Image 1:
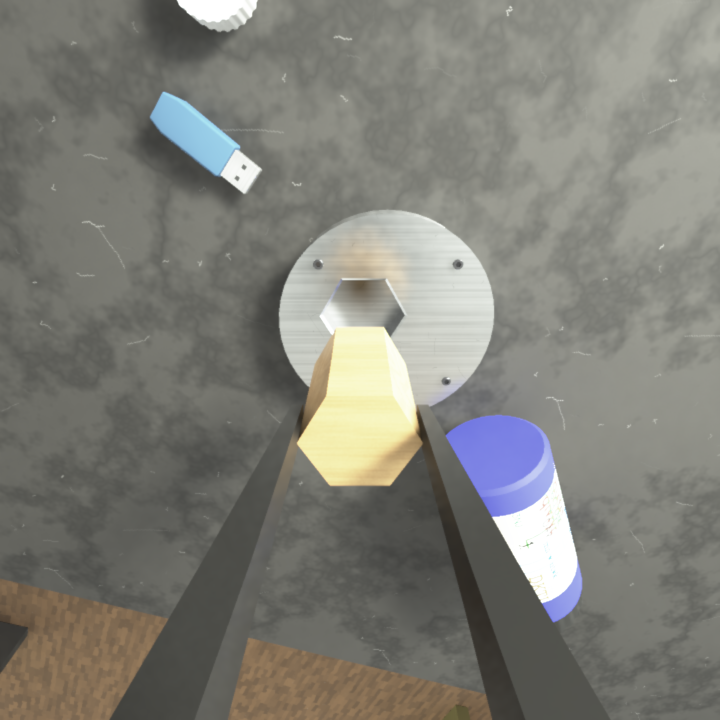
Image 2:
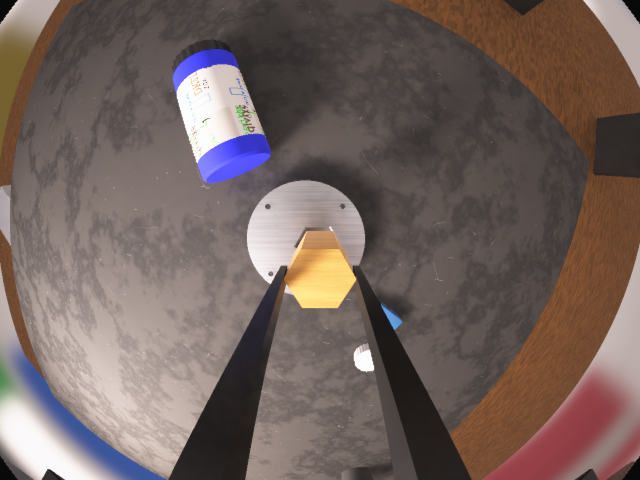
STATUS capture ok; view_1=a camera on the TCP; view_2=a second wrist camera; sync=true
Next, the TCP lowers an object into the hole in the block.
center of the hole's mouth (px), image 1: (363, 315)
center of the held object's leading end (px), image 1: (360, 364)
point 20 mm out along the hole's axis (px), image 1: (364, 332)
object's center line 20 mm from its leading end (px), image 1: (359, 390)
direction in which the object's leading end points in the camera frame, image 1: [0.00, -0.43, 0.90]
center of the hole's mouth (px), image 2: (317, 247)
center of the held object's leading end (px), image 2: (320, 253)
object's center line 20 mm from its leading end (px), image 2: (320, 261)
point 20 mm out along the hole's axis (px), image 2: (317, 253)
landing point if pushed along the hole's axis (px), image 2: (320, 240)
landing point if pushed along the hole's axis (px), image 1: (360, 326)
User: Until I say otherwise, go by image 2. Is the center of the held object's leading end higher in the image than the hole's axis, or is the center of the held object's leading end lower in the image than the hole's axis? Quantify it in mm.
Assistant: 5.2 mm higher
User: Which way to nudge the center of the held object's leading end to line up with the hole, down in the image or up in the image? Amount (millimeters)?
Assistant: 5.2 mm down
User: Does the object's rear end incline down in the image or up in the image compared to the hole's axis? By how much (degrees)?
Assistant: 0 degrees
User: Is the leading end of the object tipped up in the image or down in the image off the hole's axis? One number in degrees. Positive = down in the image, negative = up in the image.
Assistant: 0
